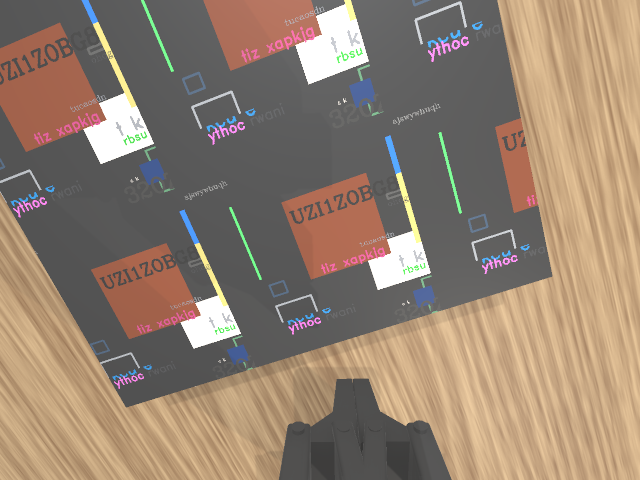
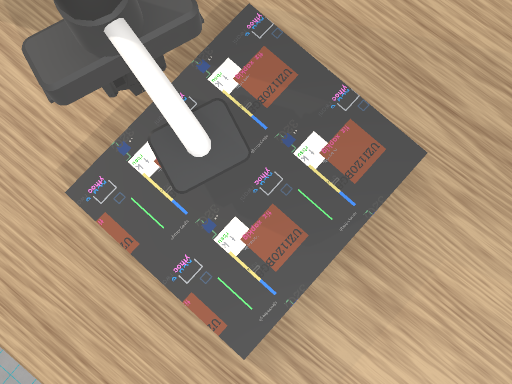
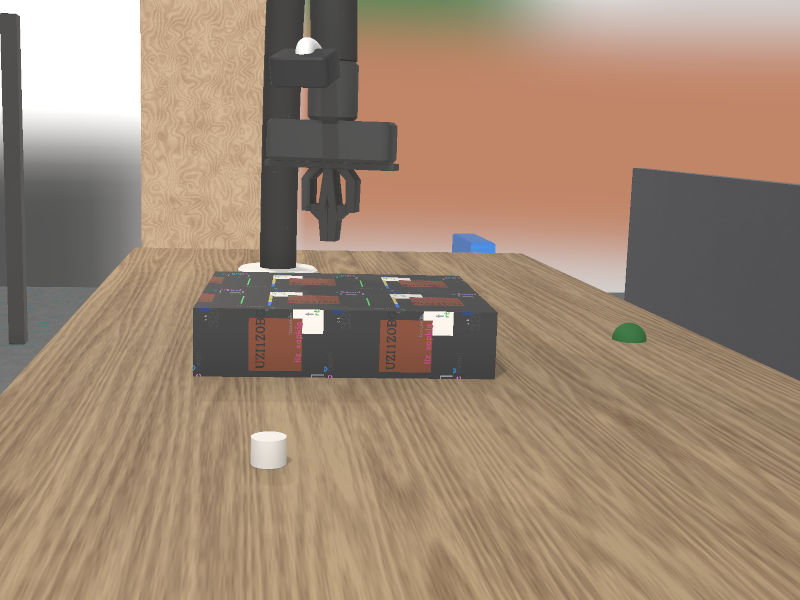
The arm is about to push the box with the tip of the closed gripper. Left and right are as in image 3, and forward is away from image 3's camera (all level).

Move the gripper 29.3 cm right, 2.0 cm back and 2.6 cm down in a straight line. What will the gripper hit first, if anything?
Nothing
